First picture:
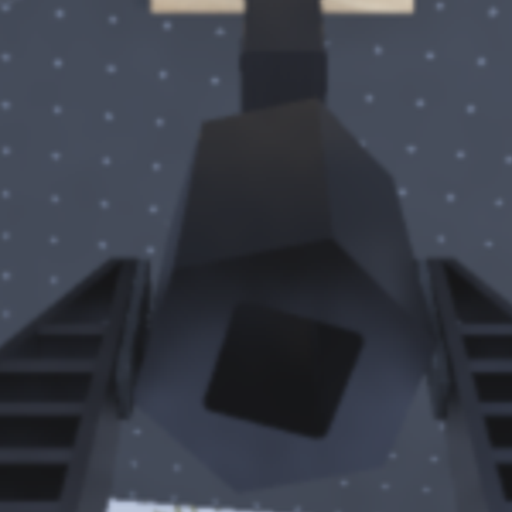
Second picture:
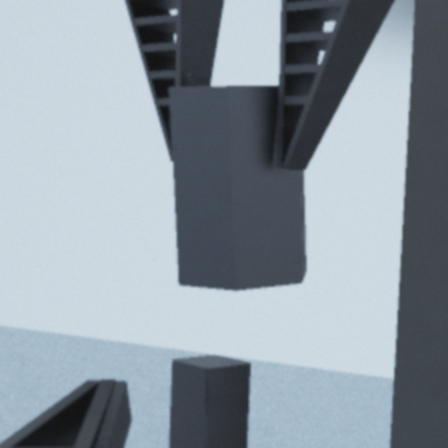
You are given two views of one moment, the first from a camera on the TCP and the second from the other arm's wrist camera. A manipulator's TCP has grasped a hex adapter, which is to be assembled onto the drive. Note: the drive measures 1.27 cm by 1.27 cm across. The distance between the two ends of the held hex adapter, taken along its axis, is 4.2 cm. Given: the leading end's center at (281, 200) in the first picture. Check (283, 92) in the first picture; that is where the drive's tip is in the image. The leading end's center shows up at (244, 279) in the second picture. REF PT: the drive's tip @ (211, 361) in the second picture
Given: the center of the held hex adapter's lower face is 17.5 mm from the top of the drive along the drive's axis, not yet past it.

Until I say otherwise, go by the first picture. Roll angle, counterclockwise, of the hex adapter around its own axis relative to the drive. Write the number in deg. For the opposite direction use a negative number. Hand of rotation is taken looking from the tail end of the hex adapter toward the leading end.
-18
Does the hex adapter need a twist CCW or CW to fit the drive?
It needs an 18° twist CCW.
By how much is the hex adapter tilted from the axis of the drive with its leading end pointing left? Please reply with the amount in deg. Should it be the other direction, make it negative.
0
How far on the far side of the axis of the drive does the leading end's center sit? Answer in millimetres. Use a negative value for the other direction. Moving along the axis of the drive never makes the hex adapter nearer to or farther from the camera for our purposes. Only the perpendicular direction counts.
8.2
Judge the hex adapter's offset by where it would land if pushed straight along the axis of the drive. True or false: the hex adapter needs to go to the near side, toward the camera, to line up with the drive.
True
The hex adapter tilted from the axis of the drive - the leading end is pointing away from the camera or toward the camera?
Away
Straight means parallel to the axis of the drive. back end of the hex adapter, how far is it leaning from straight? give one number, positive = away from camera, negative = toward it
-6°
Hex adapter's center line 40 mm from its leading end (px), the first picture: (282, 363)
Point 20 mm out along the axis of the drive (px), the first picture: (283, 154)
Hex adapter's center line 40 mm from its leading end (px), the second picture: (238, 94)
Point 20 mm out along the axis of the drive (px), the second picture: (215, 268)
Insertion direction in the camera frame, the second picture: [-0.05, 0.99, 0.09]
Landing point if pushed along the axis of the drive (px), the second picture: (241, 358)
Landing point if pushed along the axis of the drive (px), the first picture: (281, 142)
